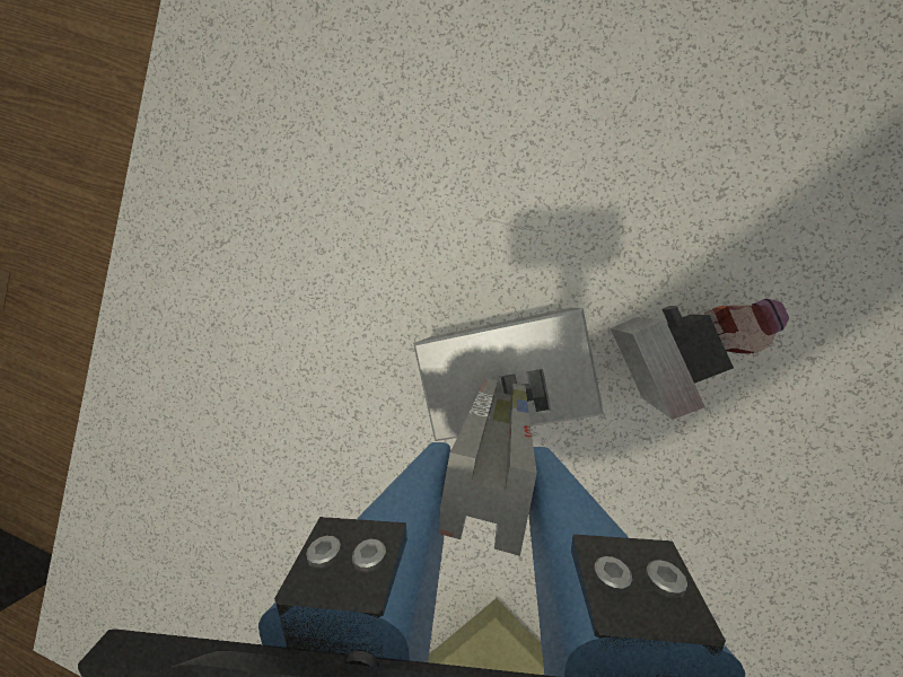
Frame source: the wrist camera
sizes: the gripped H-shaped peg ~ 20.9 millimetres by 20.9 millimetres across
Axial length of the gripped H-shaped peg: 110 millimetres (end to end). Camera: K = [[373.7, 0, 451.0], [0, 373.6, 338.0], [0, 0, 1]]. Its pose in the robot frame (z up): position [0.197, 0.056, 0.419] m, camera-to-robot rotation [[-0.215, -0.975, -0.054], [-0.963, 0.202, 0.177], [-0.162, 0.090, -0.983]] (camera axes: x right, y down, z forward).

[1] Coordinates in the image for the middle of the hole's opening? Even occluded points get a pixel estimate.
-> [525, 394]
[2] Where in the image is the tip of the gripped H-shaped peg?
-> [501, 400]
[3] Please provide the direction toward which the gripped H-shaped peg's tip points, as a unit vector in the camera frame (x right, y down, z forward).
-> [0.17, -0.06, 0.98]
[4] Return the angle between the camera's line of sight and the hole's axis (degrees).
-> 14
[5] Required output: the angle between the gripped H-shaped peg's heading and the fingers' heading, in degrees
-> 16
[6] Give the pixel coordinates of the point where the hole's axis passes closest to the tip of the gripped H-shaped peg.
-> [525, 395]
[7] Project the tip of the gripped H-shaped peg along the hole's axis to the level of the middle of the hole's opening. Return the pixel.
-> [501, 399]
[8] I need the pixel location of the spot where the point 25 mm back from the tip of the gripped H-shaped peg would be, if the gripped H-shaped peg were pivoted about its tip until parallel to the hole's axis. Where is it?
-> [500, 414]
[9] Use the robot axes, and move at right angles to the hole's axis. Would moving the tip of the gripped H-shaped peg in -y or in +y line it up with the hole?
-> -y
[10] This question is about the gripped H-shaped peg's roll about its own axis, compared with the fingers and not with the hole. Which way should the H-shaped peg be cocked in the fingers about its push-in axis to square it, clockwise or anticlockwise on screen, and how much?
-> anticlockwise, 9°
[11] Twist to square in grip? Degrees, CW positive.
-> -9°
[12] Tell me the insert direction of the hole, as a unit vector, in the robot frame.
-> [0.00, 0.00, -1.00]
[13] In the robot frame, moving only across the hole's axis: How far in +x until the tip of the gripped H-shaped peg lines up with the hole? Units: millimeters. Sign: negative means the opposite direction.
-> 1
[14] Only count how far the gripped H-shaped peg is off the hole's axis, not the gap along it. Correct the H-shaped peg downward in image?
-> No
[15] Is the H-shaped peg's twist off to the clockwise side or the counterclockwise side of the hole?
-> clockwise
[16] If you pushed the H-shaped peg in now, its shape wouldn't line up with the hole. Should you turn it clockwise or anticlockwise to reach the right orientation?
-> Turn it anticlockwise.
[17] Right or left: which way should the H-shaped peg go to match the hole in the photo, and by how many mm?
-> Right, 12 mm
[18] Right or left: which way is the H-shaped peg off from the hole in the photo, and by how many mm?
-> Left, 12 mm
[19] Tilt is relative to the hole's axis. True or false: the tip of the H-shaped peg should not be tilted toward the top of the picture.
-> False
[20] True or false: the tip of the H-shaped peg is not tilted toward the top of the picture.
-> True
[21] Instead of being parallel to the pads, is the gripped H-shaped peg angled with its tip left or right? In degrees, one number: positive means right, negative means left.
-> 4
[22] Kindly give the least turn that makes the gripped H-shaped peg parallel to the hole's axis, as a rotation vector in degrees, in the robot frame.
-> [0, -2, 0]
